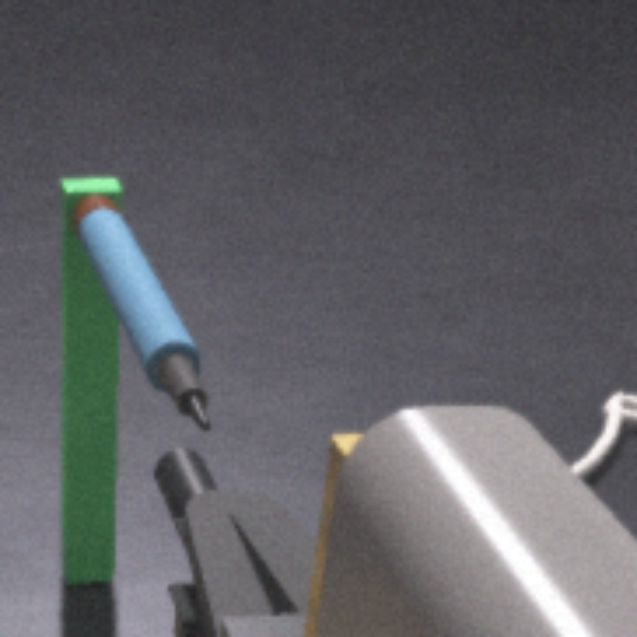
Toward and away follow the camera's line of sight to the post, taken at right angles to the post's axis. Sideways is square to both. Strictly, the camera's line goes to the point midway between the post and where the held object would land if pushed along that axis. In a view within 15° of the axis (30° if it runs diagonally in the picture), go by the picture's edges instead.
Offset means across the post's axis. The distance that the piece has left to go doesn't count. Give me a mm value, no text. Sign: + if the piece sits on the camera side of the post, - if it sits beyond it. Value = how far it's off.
-4.0

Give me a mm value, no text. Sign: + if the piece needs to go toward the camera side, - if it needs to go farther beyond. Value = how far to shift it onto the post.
4.0

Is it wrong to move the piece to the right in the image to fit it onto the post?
No

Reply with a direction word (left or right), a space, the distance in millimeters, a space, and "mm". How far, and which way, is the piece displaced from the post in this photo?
left 7.6 mm

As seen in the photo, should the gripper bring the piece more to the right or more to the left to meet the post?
It should bring it more to the right.
